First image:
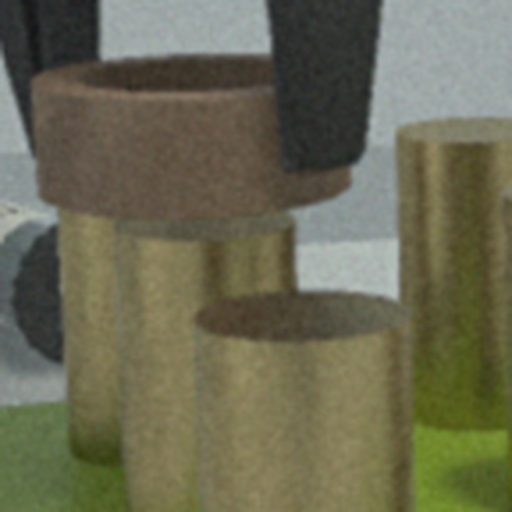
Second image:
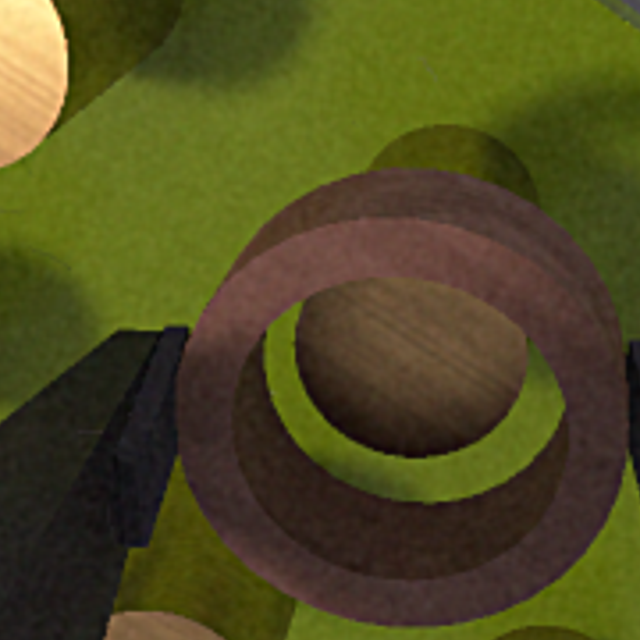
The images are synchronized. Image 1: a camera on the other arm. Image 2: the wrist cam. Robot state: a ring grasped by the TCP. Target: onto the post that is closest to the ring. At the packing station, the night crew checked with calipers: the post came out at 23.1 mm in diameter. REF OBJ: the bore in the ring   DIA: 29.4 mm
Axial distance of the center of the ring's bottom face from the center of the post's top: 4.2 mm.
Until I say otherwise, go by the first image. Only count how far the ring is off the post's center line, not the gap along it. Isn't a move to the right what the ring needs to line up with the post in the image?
Yes
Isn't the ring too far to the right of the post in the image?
No
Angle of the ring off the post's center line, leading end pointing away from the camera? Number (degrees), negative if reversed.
0
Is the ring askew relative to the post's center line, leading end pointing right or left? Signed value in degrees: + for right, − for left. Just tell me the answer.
0
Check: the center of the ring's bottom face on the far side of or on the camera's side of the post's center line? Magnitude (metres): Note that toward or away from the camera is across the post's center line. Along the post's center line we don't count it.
0.000 m
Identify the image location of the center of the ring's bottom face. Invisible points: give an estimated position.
(195, 188)
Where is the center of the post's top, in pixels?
(204, 221)
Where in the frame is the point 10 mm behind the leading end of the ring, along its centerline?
(192, 110)
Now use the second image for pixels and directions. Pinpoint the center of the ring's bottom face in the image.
(416, 367)
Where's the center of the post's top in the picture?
(410, 353)
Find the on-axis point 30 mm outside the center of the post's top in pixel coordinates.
(370, 502)
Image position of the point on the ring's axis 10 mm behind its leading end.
(404, 413)
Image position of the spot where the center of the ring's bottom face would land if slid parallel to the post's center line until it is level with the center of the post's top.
(421, 350)
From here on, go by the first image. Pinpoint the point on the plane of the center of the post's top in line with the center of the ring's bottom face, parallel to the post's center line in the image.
(196, 221)
